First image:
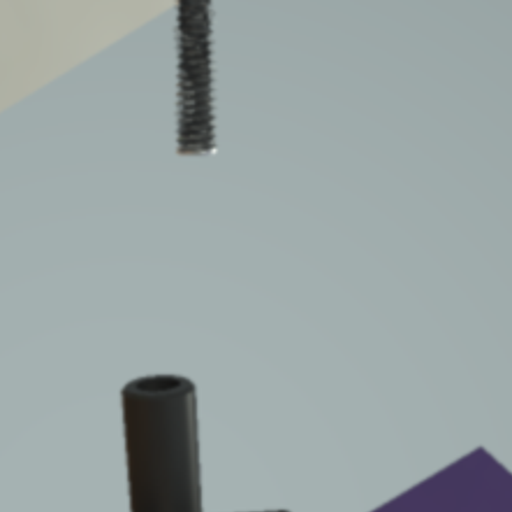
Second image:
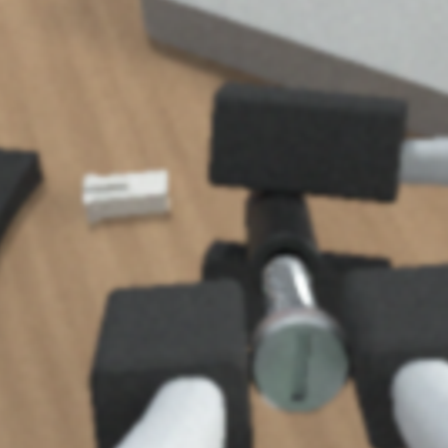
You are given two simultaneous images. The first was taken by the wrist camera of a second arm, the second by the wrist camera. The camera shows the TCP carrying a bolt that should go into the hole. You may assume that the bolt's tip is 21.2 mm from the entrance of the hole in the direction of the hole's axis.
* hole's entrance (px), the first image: (158, 384)
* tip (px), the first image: (196, 152)
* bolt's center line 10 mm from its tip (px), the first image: (194, 34)
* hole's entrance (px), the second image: (286, 269)
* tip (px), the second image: (285, 278)
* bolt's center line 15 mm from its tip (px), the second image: (293, 325)
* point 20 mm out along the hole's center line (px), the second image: (296, 330)
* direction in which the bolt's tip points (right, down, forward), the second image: [-0.03, -0.29, 0.96]
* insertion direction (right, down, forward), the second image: [-0.03, -0.32, 0.95]
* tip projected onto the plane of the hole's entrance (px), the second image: (276, 219)
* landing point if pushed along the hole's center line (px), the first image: (207, 376)
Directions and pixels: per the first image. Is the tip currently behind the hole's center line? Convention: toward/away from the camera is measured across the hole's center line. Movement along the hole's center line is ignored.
yes
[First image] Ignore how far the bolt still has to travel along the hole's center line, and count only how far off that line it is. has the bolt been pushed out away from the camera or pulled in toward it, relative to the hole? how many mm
pushed out away from the camera, 2 mm
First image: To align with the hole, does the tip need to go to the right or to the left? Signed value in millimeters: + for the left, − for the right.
5
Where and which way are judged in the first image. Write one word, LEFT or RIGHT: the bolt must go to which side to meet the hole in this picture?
LEFT
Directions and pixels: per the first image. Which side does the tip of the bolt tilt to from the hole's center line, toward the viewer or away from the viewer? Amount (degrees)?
1° toward
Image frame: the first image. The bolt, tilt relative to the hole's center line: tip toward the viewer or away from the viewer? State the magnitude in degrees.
1° toward
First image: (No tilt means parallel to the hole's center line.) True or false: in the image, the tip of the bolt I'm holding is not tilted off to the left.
False
